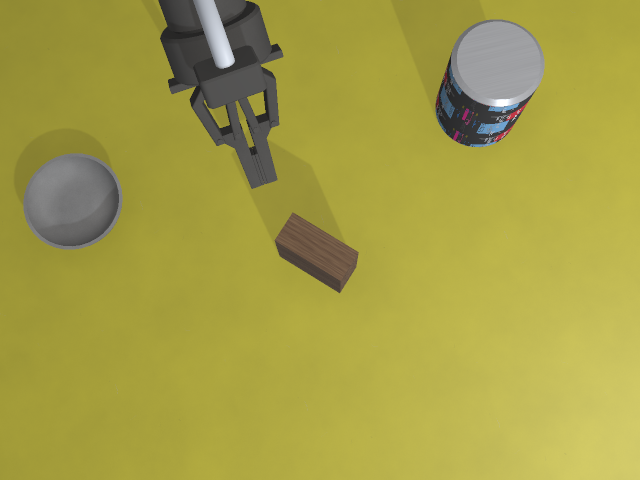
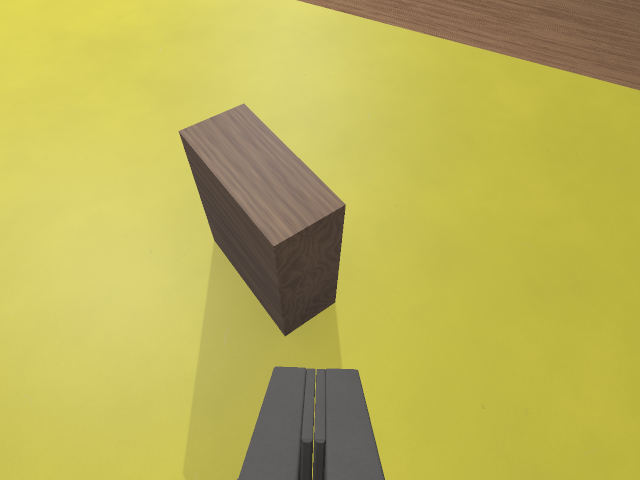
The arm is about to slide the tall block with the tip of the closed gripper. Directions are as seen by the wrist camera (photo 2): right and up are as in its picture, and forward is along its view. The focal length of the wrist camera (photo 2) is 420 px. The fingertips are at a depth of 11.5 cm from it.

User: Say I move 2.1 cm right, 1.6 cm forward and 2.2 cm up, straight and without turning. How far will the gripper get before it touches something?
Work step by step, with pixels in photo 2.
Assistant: Path of the gripper's tip: [315, 397] to [381, 307]
Height above the table: 5.2 cm to 5.2 cm
Nothing is in the way.
Answer: All the way

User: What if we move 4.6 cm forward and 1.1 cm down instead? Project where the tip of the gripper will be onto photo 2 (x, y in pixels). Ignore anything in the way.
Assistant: [316, 380]
